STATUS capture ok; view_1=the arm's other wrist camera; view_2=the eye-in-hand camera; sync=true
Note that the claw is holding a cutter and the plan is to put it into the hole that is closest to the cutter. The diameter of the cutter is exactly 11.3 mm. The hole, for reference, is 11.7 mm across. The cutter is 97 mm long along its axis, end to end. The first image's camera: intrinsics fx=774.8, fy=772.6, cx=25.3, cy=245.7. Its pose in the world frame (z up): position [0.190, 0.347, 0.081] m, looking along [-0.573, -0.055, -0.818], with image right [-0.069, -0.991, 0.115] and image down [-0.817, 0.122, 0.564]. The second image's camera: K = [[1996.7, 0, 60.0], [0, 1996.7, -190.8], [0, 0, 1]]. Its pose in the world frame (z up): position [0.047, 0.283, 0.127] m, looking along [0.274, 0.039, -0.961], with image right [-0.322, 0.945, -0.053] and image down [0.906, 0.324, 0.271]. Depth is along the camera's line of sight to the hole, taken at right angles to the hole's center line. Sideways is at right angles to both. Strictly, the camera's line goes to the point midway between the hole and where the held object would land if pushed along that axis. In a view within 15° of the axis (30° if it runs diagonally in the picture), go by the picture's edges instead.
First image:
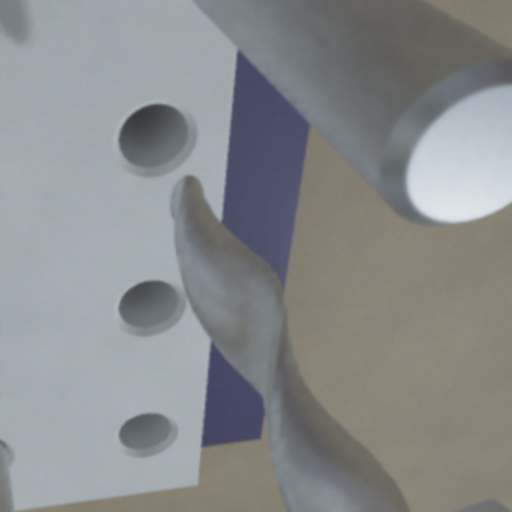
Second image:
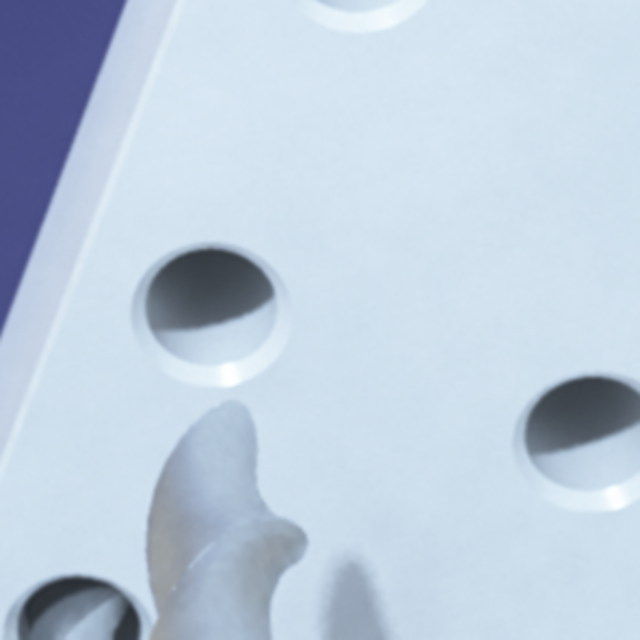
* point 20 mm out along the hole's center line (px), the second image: [216, 447]
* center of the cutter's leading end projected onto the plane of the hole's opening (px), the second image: [217, 328]
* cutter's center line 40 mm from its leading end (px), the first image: [323, 464]
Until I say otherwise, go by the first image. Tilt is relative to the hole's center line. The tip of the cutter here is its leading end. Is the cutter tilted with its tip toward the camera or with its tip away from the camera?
It's tilted 16° with its tip toward the camera.
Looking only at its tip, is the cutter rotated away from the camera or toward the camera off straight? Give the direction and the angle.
Toward the camera, 16°
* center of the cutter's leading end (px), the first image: [187, 202]
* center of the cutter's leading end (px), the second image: [223, 470]
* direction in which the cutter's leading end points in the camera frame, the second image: [0.07, 0.01, 1.00]
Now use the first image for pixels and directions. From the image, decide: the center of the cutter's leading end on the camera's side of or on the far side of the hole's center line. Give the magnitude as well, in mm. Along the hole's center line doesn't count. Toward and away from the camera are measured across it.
camera's side, 1.4 mm
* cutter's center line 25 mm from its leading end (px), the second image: [229, 595]
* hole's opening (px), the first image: [155, 139]
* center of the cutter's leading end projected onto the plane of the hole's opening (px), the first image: [149, 134]
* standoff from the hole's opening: 21.1 mm
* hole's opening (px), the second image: [211, 315]
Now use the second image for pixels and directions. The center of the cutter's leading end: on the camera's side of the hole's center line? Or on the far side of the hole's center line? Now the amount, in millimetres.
far side, 1.3 mm
